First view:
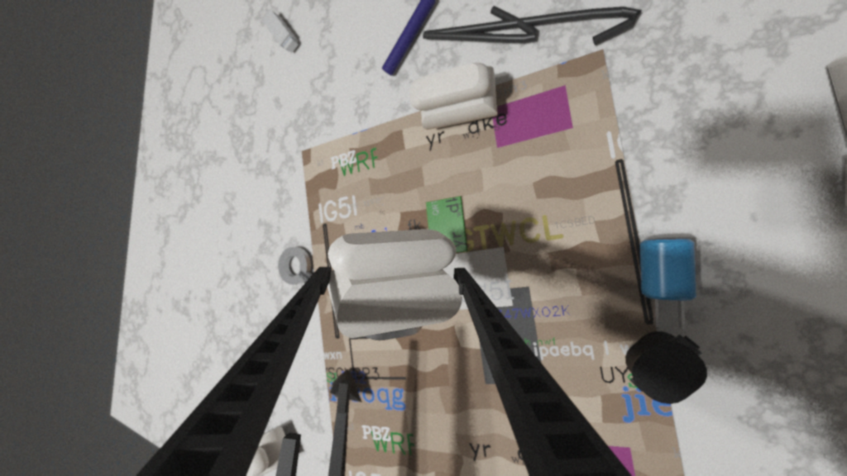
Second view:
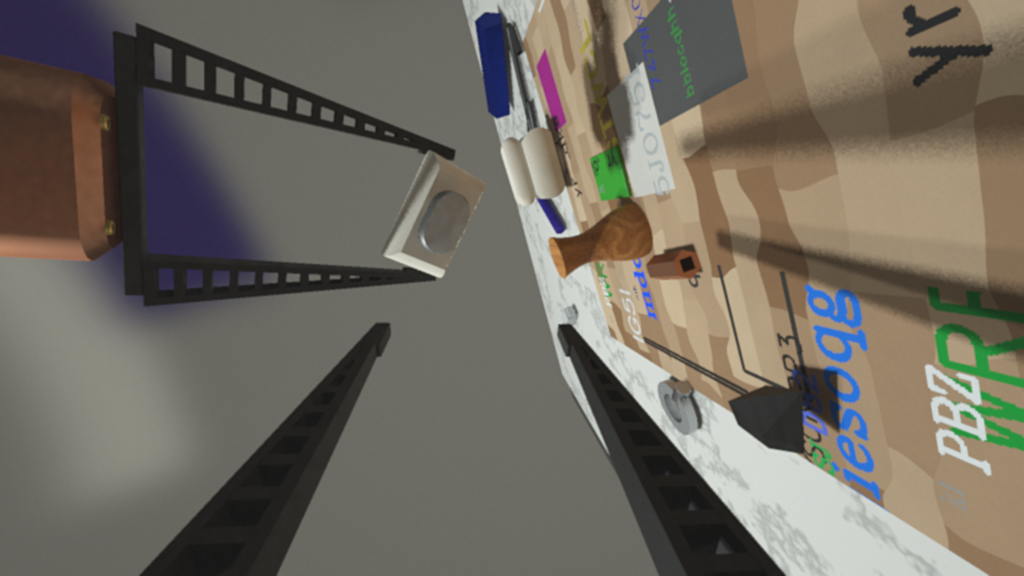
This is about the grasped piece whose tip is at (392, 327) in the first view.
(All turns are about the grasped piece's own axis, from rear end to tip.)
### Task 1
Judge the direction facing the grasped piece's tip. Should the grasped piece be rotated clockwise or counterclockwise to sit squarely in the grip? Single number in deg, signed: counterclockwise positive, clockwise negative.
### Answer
17
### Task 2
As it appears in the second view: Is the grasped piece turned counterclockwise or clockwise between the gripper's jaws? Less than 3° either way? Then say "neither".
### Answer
Clockwise
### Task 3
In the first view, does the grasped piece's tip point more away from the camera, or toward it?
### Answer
Away
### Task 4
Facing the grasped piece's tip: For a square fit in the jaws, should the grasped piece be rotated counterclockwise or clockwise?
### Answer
Counterclockwise
